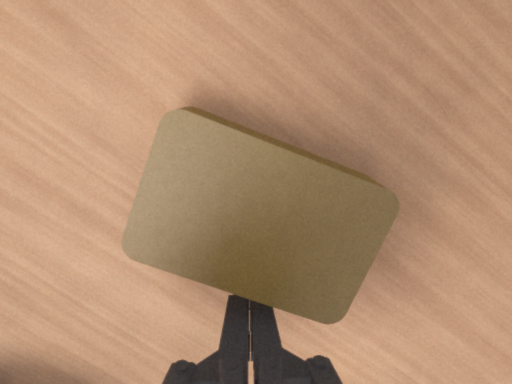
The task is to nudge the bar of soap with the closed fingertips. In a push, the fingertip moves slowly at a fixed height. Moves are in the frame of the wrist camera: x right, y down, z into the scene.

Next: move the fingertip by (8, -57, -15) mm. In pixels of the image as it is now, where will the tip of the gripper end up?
(270, 169)

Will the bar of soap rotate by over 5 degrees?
Yes
